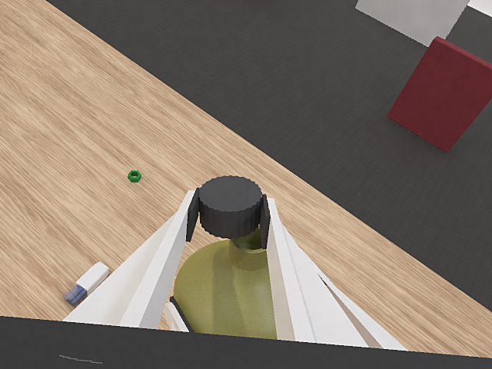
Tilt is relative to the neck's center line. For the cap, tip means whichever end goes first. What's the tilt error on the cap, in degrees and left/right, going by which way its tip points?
5° right
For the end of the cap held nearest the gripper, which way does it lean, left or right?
left
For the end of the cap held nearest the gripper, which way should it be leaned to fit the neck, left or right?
right
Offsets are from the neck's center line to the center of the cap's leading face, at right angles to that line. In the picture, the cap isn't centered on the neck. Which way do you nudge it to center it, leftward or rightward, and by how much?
Rightward, 9 mm
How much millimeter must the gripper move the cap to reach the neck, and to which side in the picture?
9 mm to the right
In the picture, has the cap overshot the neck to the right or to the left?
It has overshot to the left.
